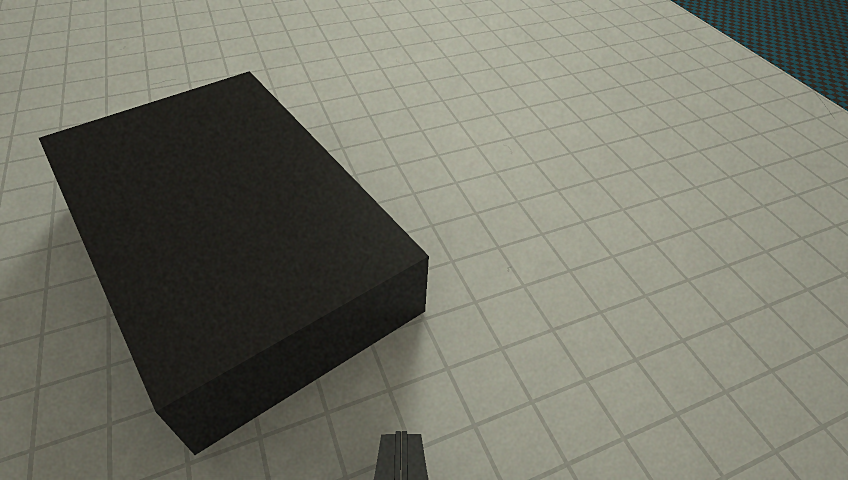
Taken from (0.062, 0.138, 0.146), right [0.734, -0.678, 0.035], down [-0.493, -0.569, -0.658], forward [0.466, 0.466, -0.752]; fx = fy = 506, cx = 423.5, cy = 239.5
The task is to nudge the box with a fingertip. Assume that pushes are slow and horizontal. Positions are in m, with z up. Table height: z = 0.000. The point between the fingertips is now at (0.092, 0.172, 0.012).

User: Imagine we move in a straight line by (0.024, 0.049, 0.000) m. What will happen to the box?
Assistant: It slides, and turns counterclockwise by about 10° (seen from above).

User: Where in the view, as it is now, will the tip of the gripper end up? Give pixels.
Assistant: (357, 285)

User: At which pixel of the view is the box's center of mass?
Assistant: (227, 222)

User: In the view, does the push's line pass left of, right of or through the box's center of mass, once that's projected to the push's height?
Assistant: Right of it
